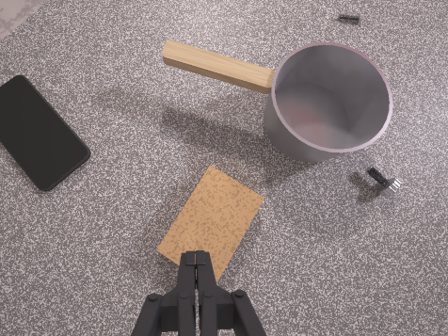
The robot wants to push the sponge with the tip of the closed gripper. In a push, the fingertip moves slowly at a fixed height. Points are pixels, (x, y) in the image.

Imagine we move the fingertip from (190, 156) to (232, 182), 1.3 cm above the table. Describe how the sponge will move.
It slides, and turns clockwise by about 35° (seen from above).
